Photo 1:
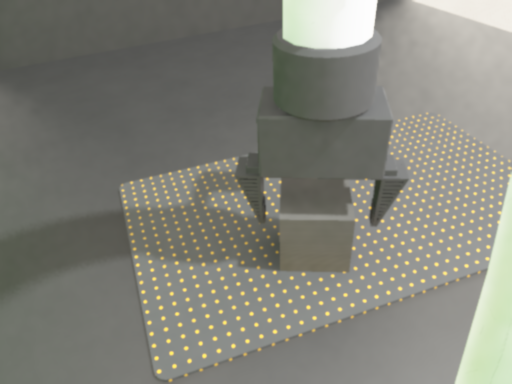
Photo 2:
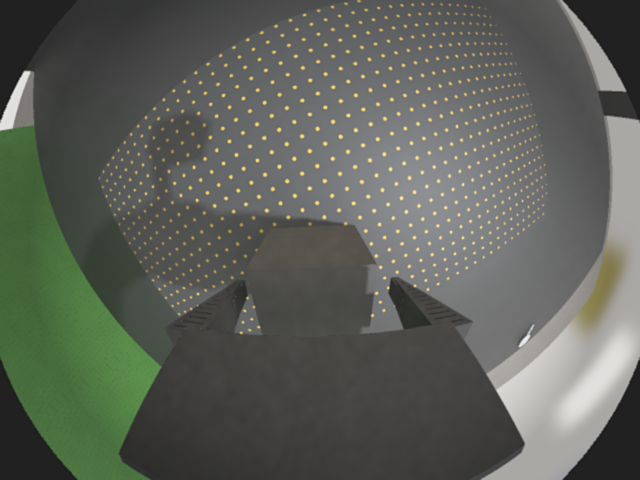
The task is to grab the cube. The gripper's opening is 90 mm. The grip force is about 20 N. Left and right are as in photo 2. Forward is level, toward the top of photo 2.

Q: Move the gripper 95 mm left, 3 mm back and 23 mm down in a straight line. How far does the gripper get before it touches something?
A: About 19 mm
